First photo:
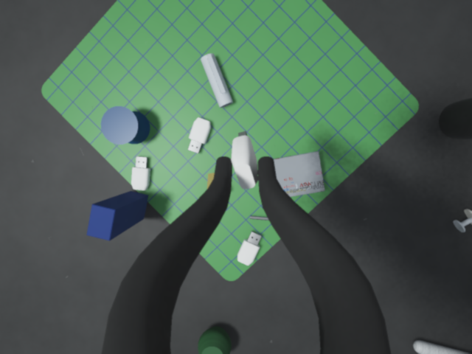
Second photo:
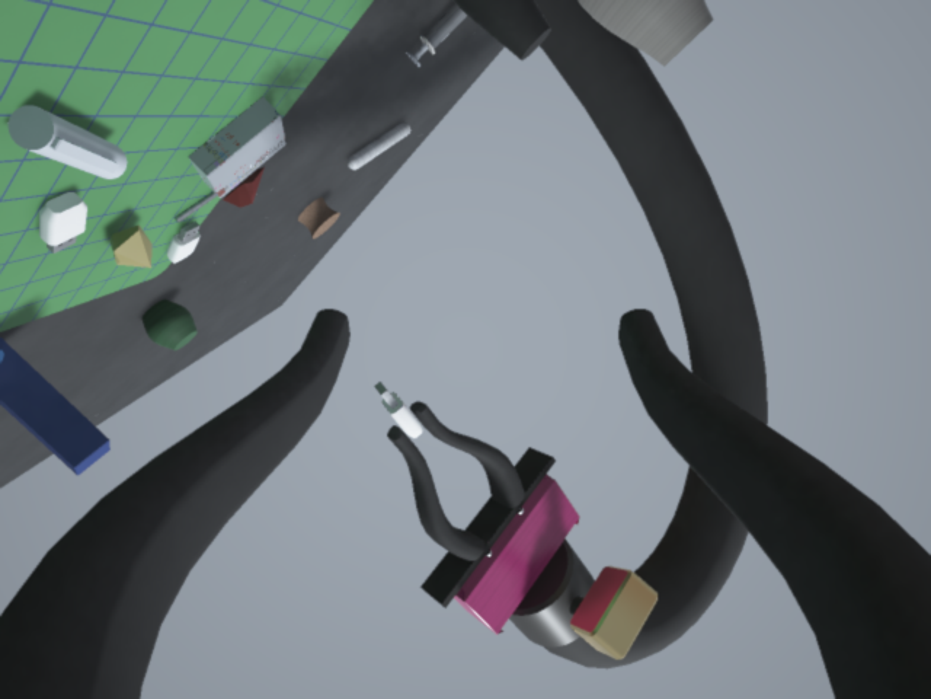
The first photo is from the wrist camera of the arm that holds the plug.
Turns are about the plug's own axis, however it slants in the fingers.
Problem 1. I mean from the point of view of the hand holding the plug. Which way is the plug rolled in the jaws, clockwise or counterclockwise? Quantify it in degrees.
16 degrees counterclockwise
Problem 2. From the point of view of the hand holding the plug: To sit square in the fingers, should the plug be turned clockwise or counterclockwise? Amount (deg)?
16 degrees clockwise
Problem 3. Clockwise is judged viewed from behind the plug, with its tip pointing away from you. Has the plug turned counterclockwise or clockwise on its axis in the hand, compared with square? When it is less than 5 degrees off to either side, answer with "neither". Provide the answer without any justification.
Counterclockwise
